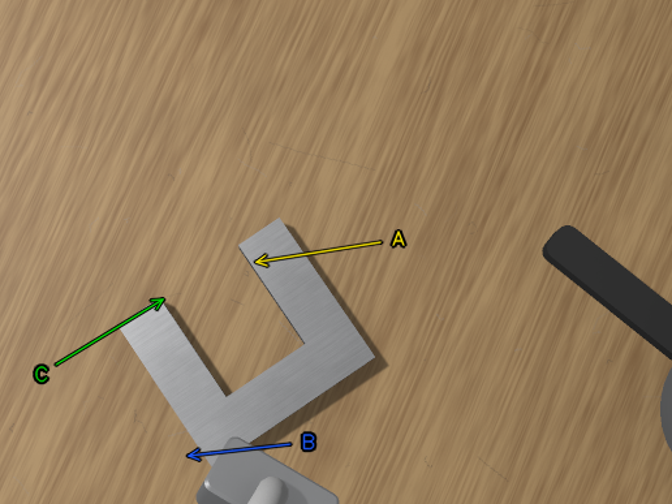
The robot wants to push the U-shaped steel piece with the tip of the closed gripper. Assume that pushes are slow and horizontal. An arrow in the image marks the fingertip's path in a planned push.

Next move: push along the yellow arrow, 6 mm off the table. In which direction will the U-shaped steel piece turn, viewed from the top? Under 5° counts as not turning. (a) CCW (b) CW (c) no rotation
a
